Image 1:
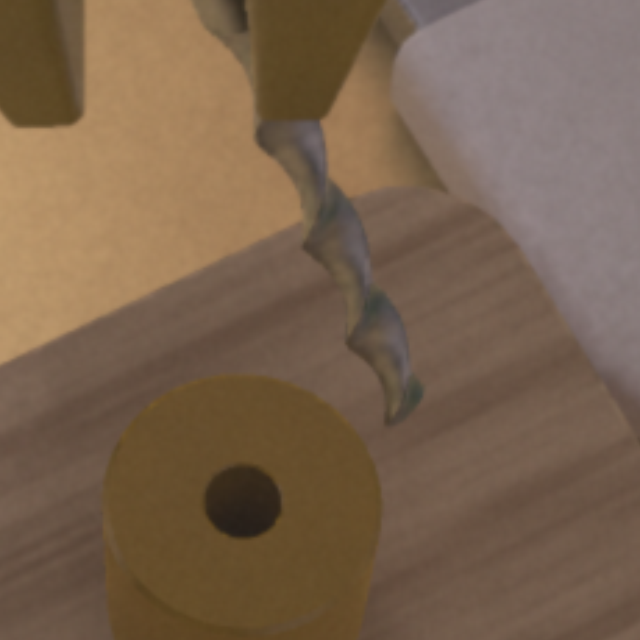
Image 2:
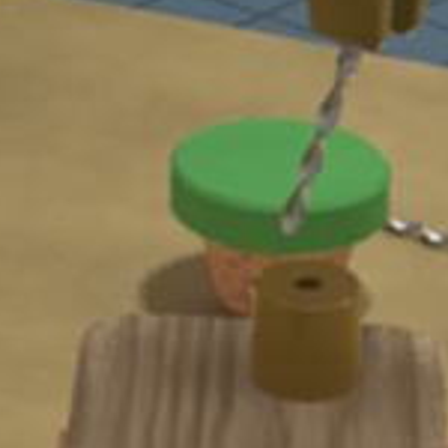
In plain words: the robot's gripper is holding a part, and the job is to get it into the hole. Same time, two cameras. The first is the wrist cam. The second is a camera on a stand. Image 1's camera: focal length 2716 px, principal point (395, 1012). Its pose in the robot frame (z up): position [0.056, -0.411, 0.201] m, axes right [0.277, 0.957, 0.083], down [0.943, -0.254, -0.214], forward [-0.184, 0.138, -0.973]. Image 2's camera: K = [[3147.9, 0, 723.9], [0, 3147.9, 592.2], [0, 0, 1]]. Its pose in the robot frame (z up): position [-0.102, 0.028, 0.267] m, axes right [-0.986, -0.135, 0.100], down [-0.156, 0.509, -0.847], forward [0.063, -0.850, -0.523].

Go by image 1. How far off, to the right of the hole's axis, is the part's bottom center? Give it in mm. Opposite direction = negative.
+8.2
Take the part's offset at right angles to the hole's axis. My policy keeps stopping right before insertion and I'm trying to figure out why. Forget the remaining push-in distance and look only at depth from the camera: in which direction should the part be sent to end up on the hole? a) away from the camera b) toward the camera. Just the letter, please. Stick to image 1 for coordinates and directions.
b
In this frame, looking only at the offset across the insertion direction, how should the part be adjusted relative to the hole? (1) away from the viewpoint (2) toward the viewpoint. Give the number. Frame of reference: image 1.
2
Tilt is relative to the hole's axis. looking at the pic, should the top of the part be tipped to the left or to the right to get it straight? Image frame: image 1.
right
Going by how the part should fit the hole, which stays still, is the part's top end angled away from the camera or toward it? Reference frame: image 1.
The top end is angled 8 degrees away from the camera.
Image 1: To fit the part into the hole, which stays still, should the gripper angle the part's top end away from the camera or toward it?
Angle the top end 8 degrees toward the camera.
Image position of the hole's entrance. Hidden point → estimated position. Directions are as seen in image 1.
(242, 501)
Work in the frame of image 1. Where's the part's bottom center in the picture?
(404, 404)
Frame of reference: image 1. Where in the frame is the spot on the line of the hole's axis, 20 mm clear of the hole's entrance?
(254, 345)
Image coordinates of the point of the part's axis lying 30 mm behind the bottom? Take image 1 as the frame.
(239, 19)
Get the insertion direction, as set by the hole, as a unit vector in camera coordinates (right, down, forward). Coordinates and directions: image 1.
[-0.08, 0.21, 0.97]
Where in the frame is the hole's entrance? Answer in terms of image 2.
(308, 282)
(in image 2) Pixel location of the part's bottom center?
(286, 231)
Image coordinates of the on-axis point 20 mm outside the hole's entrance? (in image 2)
(312, 160)
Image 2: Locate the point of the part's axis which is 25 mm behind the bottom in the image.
(344, 72)
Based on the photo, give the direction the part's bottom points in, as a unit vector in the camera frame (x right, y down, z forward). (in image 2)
[-0.38, 0.88, 0.28]
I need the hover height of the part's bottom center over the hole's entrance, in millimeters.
12.0 mm
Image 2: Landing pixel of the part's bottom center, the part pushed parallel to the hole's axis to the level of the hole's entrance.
(283, 305)
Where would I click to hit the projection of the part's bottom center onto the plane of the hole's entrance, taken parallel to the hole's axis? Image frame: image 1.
(386, 493)
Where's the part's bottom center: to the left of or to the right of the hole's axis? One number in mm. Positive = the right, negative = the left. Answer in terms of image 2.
-3.5
